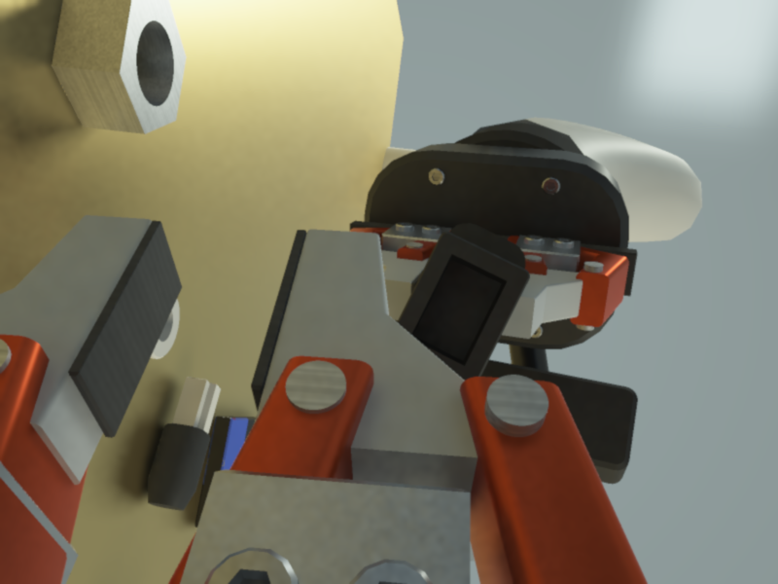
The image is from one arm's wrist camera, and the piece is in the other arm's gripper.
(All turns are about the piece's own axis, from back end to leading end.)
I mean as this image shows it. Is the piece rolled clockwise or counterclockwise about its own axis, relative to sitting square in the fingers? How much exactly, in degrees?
clockwise, 19 deg

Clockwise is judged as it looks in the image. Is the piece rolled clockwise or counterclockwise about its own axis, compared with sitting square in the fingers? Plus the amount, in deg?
clockwise, 19 deg

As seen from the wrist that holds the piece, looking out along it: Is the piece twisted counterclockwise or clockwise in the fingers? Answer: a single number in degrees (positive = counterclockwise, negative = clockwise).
19
